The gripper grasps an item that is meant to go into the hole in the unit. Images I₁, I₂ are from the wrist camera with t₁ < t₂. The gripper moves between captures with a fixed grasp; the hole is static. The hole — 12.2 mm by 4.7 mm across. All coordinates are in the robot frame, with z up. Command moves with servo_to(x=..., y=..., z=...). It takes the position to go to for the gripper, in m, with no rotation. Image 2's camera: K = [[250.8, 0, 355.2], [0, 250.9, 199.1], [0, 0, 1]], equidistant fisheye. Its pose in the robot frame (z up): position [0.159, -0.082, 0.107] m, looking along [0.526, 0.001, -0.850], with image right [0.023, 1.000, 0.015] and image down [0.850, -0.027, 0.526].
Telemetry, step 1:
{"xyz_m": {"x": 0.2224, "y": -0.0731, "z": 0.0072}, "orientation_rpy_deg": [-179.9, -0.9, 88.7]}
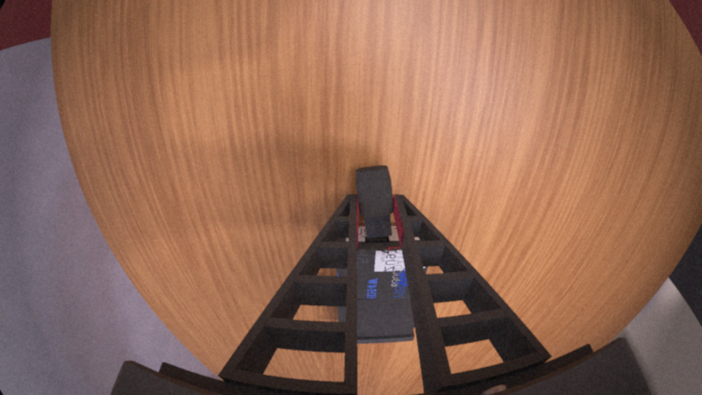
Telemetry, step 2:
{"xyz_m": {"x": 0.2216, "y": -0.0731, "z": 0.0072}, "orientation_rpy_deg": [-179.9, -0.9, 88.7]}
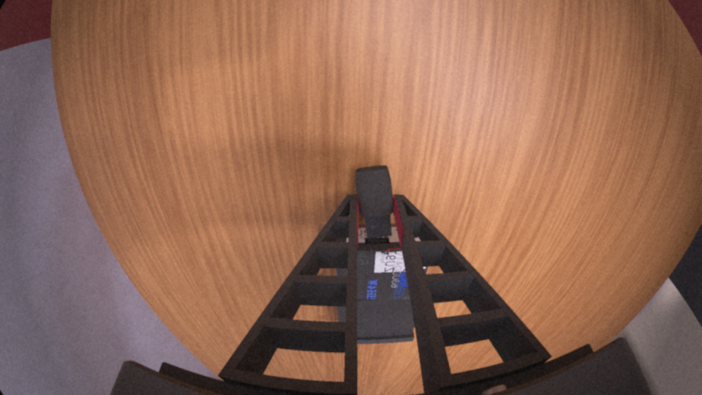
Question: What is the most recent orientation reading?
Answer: [-179.9, -0.9, 88.7]
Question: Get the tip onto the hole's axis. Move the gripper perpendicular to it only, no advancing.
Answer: servo_to(x=0.2216, y=-0.0740, z=0.0072)
